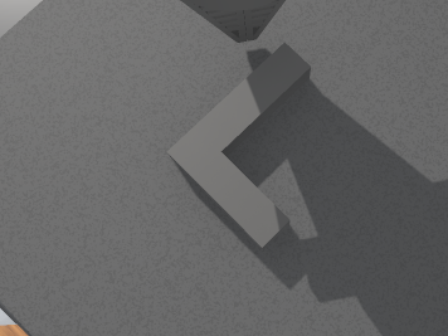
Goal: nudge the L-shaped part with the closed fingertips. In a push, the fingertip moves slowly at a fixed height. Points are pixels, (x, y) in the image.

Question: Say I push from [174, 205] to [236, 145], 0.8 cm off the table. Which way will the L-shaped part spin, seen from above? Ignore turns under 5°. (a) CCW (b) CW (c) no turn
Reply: c
